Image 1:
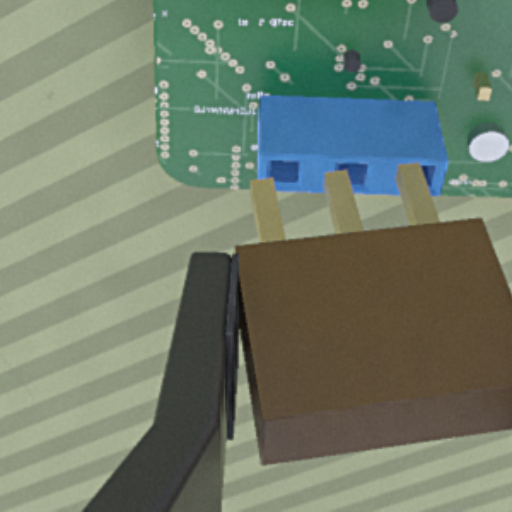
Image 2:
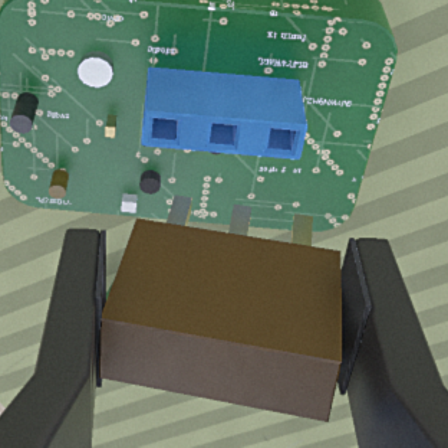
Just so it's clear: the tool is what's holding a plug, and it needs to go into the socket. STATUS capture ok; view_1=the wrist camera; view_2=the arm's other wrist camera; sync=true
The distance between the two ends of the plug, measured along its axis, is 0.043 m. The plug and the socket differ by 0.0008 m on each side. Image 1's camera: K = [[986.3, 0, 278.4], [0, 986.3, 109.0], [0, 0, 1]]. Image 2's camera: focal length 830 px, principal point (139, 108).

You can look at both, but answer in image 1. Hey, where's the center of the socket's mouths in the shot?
(352, 176)
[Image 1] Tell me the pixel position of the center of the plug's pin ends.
(335, 178)
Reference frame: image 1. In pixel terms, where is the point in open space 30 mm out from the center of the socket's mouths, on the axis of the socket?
(367, 310)
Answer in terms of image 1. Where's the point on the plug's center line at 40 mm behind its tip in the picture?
(396, 405)
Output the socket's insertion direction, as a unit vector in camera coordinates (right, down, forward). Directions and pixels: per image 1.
[-0.02, -0.63, 0.78]
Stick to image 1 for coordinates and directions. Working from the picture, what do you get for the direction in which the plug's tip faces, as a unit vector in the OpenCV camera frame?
[-0.16, -0.71, 0.68]
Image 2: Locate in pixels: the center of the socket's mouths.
(223, 136)
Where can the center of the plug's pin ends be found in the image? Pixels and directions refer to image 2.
(241, 212)
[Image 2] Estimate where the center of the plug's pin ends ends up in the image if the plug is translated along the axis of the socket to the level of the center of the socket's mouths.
(239, 176)
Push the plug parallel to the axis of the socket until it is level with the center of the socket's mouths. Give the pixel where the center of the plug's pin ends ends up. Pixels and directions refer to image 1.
(330, 132)
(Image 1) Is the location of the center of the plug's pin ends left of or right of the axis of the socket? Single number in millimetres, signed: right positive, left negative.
-2.9
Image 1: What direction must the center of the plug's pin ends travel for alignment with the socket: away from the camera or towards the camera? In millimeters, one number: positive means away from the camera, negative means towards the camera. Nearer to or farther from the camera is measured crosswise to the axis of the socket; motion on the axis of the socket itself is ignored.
+10.7
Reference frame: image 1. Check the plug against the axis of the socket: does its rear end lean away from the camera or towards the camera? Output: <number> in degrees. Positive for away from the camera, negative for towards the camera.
+8
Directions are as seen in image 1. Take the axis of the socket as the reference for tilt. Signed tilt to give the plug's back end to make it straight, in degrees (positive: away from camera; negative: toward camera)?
-8°
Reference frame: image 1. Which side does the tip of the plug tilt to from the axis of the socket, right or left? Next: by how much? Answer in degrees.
Left, 8 deg
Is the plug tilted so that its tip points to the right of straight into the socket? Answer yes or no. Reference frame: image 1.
no
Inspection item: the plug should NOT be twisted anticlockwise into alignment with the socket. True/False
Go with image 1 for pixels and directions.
True
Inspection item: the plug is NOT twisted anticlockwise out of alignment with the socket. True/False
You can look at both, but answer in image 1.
False
